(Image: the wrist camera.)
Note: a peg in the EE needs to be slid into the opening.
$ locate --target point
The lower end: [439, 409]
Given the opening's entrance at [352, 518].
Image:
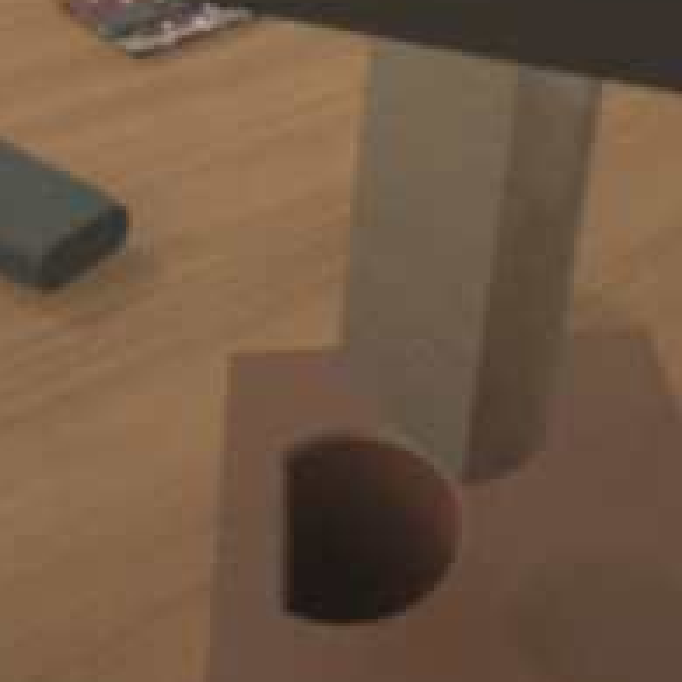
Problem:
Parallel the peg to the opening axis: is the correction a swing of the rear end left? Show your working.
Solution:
Lower end at [439, 409]
20 mm back along its center line: [467, 194]
If it were straight, that would be at [451, 196]
The difference has a component of 16.2 px right
At about 13.0 px/mm, that's 16.2 / 13.0 = 1.2 mm
Its rear end leans asin(1.2 / 20) = 3° that way, so its lower end points left
Answer: Yes
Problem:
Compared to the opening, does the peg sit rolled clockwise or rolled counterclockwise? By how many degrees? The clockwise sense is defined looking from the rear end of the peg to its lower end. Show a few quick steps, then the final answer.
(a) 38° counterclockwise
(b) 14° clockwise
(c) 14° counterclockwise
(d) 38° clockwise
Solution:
Across its lower end, its midline runs from [376, 356] to [510, 467]
Matched to the opening, that would run from [429, 342] to [451, 487]
So it's rolled about 38° counterclockwise
Answer: a
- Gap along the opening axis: 11.1 mm
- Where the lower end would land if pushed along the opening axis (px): [433, 518]
